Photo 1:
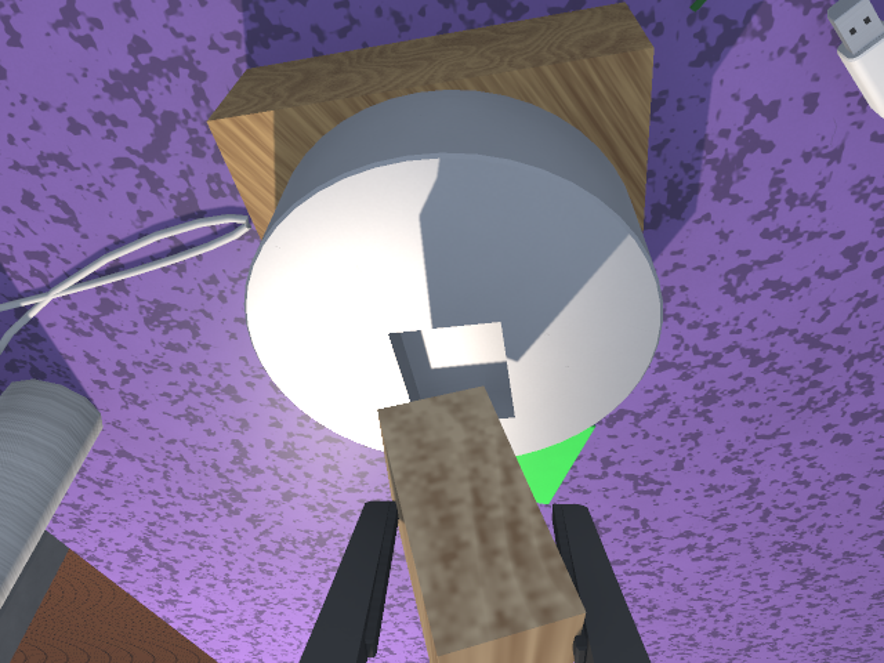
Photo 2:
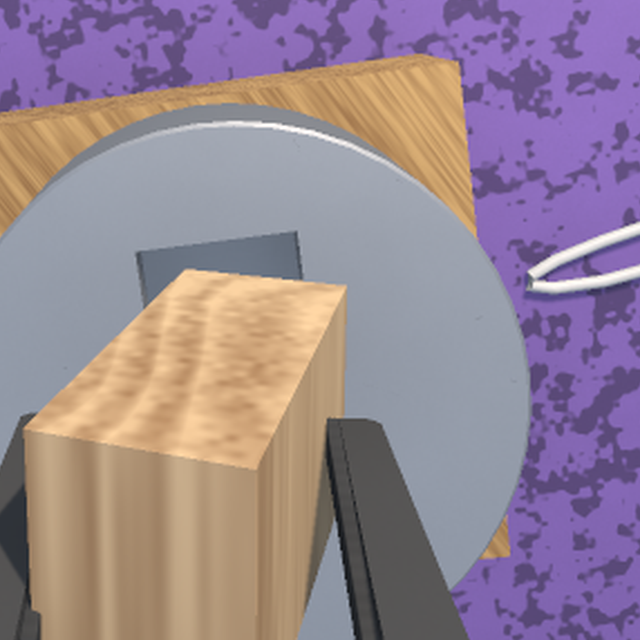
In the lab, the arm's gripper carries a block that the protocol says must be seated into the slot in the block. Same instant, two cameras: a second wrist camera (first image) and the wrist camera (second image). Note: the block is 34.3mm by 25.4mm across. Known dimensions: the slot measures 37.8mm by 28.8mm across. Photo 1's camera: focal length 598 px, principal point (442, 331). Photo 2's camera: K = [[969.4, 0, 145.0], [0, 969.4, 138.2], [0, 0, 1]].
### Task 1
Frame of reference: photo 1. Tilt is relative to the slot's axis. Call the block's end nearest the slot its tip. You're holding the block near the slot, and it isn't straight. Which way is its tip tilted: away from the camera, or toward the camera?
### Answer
away
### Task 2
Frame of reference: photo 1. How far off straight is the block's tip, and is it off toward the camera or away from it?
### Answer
4.6°, away from the camera
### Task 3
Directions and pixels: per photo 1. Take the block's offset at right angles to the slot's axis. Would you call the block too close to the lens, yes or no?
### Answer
No
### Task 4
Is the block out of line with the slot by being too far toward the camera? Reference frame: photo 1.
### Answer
No
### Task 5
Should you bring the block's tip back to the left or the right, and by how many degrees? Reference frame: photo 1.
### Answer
The right, 17.1°
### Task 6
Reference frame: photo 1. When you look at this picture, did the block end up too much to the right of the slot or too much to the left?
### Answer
left
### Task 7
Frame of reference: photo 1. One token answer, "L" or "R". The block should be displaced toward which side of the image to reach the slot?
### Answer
R
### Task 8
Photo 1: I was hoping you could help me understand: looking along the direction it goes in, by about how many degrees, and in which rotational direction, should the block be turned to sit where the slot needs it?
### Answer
8.1° counterclockwise
